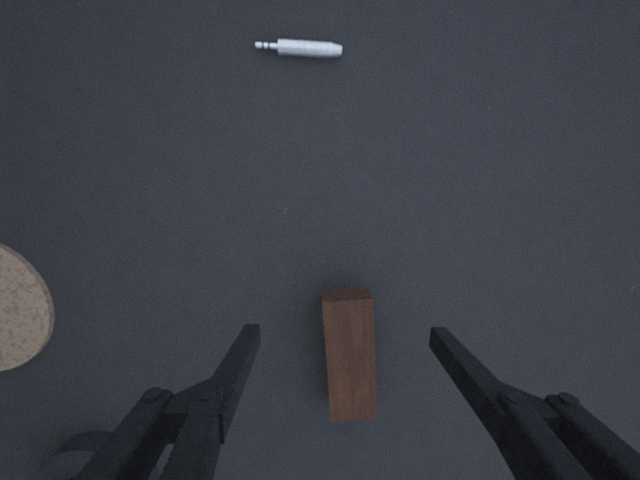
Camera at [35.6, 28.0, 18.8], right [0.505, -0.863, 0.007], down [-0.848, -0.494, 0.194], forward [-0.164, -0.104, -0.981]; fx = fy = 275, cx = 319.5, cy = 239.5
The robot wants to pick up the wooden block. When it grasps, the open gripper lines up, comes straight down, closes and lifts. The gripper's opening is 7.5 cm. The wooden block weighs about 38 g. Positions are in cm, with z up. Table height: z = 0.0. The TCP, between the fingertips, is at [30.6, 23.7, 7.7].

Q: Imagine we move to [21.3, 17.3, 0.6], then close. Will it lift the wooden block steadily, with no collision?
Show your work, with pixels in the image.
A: Open fingertips: [296, 418] and [392, 419]
Their height above the table: 0.6 cm
Way in: clear.
Between the pads: nothing. They close 0.8 cm to the side of it.
Answer: No.
